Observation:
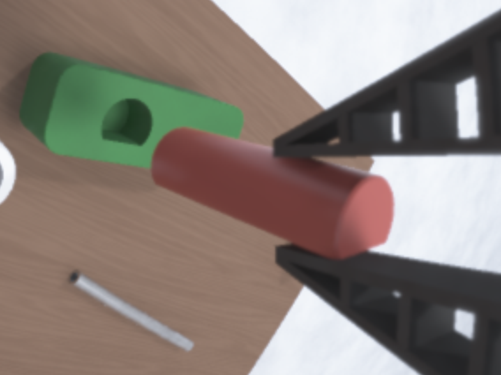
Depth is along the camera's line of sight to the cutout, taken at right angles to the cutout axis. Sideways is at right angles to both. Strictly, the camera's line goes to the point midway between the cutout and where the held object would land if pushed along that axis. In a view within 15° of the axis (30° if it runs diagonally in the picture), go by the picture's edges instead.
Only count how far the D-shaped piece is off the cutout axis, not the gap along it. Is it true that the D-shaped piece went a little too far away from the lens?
No
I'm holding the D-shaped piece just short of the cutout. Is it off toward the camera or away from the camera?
It's off toward the camera.
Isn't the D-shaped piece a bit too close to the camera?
Yes
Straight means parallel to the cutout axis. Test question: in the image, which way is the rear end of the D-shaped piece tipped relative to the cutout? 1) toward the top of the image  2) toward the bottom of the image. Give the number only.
1
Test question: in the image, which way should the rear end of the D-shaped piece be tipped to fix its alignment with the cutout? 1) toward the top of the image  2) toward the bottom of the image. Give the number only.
2
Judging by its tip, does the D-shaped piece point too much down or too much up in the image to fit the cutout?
down
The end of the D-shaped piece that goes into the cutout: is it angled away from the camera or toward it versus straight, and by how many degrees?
Away from the camera, 3°
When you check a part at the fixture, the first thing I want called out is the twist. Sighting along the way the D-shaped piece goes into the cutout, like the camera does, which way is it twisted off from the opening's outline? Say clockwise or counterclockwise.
counterclockwise
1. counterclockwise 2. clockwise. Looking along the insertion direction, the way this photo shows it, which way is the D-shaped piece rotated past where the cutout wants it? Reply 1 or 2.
1
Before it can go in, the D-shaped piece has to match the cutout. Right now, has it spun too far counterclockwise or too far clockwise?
counterclockwise
